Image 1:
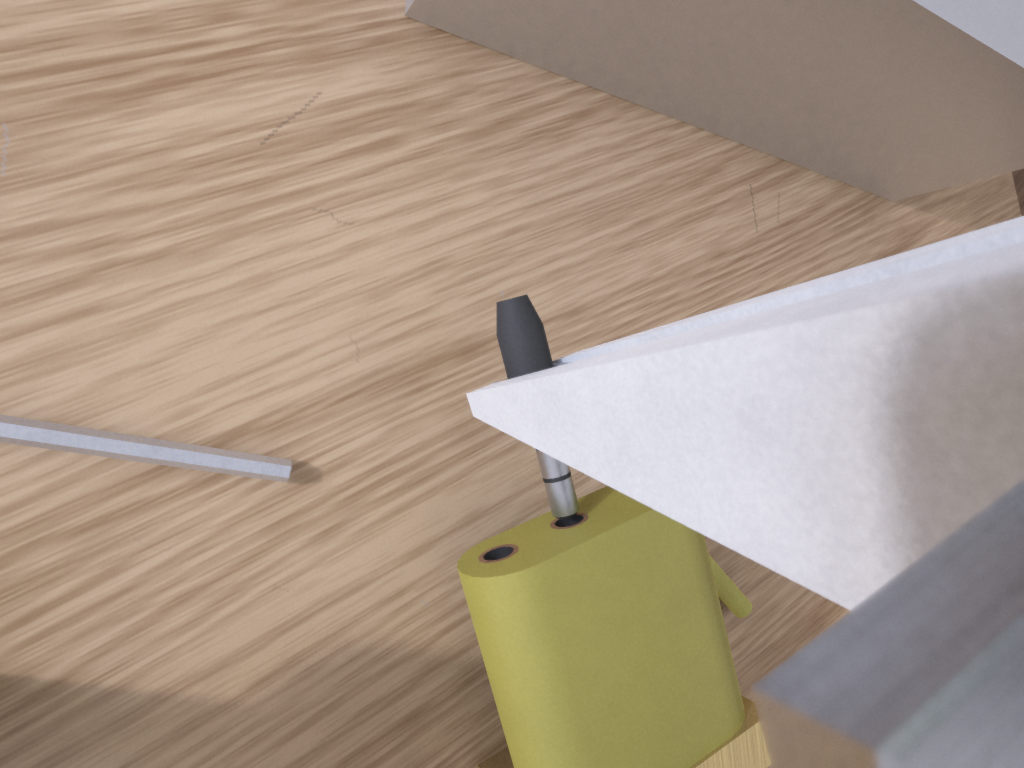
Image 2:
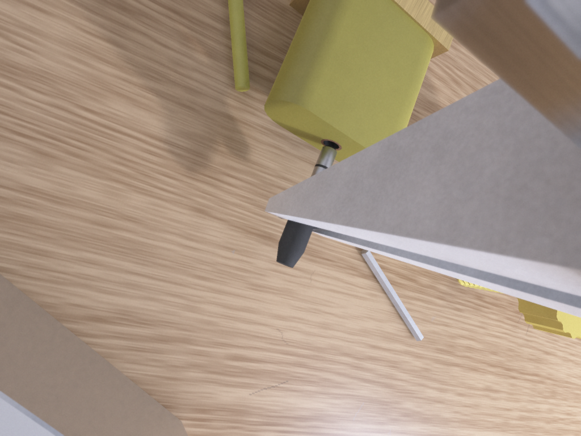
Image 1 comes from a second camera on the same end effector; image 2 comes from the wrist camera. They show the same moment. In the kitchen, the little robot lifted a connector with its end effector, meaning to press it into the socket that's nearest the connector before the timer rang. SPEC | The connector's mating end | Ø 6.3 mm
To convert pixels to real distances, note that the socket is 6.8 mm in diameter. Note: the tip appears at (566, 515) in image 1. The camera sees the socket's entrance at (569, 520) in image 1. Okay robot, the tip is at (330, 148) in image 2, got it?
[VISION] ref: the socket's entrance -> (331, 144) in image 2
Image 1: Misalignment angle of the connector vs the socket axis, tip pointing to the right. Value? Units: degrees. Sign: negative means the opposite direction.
0
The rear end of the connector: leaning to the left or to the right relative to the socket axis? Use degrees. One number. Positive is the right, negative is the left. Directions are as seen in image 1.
0
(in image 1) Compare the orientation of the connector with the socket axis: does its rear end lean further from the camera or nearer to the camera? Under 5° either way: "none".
none
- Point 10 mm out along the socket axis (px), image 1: (558, 479)
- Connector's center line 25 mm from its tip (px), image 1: (540, 409)
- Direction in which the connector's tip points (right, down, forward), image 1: [0.25, 0.96, 0.13]
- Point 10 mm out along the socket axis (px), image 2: (322, 166)
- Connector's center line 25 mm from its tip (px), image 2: (308, 204)
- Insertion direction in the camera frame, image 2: [0.36, -0.91, 0.18]
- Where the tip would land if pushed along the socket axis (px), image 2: (331, 145)
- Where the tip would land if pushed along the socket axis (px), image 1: (568, 521)
